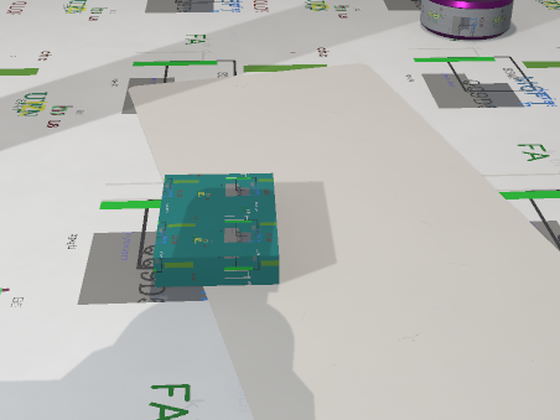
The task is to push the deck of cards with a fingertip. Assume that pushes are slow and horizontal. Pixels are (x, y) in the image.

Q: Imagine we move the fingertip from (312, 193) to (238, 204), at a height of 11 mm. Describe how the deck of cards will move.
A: It slides, and turns counterclockwise by about 15° (seen from above).
